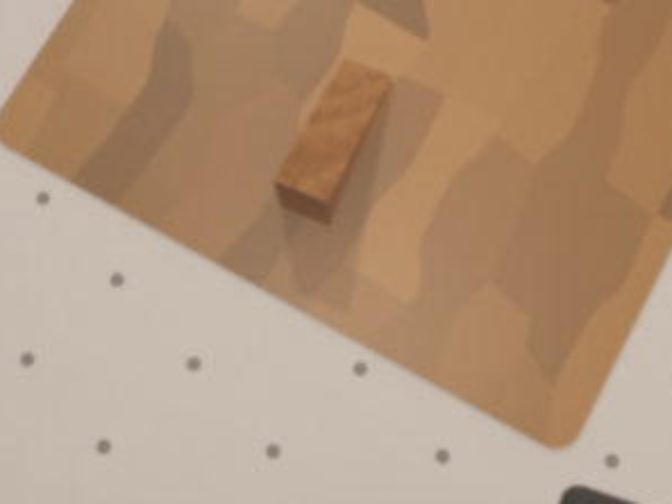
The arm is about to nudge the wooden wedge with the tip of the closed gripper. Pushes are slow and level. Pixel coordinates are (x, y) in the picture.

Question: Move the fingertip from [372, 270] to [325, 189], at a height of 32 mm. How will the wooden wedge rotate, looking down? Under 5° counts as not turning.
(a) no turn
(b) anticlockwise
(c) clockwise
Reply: c
